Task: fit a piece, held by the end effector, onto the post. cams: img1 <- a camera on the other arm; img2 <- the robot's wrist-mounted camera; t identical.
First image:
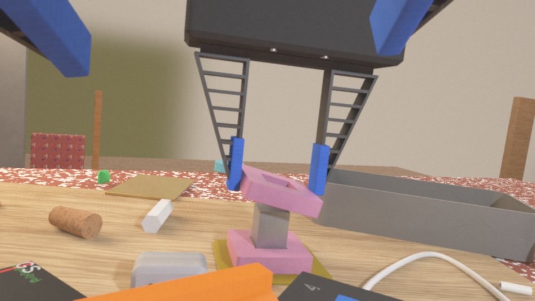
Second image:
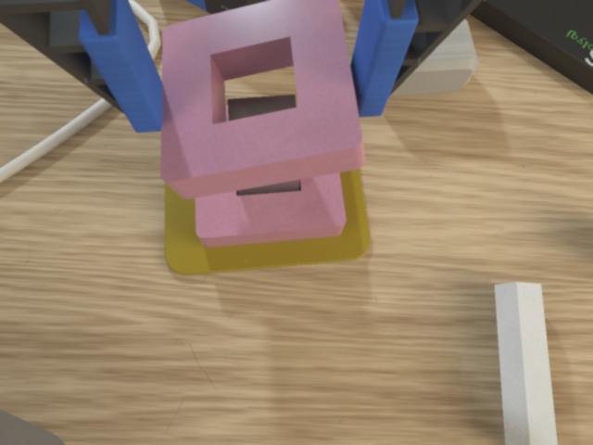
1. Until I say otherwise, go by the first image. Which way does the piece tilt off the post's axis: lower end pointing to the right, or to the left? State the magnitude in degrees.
Left, 13°
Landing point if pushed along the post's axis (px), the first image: (271, 208)
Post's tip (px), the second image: (263, 126)
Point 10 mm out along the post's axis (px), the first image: (273, 193)
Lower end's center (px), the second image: (263, 104)
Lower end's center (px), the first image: (273, 197)
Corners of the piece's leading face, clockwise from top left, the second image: (180, 53), (340, 16), (366, 168), (180, 201)
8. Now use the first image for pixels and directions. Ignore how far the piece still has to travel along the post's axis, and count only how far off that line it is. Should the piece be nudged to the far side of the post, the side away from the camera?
Yes
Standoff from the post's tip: 8.3 mm
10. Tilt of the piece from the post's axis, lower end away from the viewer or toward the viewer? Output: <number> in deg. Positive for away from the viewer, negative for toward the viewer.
-1
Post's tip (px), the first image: (271, 207)
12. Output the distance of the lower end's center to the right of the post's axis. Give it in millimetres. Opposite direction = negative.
0.1
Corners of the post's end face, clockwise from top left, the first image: (254, 202), (282, 204), (290, 212), (260, 211)
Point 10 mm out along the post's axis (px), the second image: (262, 107)
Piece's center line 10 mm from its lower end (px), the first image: (277, 183)
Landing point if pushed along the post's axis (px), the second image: (264, 120)
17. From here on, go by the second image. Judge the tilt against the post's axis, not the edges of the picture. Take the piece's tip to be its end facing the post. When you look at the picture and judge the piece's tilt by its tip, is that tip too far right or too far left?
The tip is too far right.
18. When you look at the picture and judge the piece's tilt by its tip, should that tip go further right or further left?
The tip should go further left.
